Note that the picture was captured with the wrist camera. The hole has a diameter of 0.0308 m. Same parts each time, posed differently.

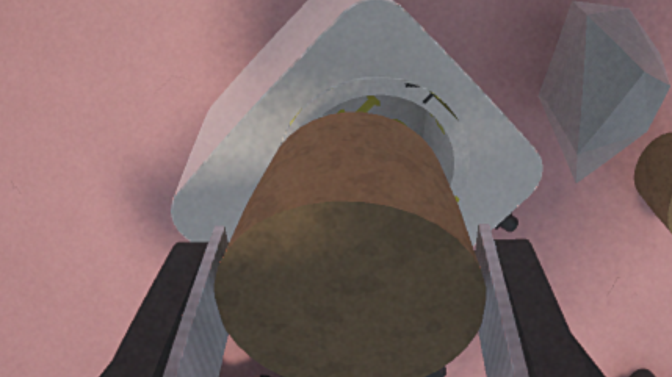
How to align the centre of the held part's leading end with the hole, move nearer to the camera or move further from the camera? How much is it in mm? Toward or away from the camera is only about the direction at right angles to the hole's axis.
7 mm further
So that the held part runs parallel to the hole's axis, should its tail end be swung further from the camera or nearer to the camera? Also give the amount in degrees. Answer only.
4° nearer
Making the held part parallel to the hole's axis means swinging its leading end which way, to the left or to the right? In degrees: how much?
9° left
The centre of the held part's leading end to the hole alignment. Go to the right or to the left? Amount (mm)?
4 mm right
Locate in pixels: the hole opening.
(375, 173)
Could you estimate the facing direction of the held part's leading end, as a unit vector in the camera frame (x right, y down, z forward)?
[-0.03, -0.54, 0.84]

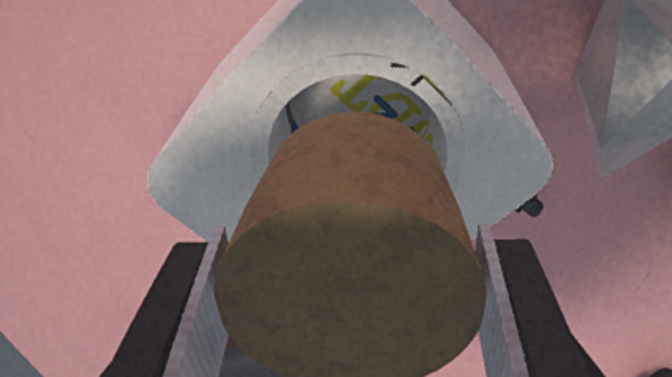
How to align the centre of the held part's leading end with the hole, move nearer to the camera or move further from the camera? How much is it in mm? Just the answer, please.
0 mm
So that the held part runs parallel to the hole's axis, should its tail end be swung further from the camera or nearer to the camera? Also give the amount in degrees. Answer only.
0°
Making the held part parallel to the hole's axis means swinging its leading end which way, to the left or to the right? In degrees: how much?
0°
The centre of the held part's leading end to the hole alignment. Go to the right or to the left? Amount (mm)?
0 mm
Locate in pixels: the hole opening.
(357, 158)
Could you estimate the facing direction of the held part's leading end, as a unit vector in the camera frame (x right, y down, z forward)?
[-0.03, -0.54, 0.84]

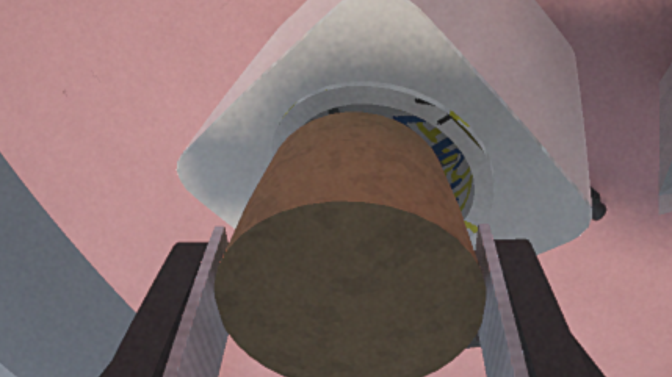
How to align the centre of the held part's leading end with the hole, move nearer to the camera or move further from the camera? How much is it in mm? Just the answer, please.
1 mm further
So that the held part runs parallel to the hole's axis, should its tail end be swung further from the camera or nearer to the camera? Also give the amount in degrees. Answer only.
14° further
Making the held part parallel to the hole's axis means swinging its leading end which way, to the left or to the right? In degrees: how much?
10° right
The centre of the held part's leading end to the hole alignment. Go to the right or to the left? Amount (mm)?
3 mm right
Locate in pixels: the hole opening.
(378, 183)
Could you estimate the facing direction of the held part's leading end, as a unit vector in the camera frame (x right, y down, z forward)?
[-0.03, -0.54, 0.84]
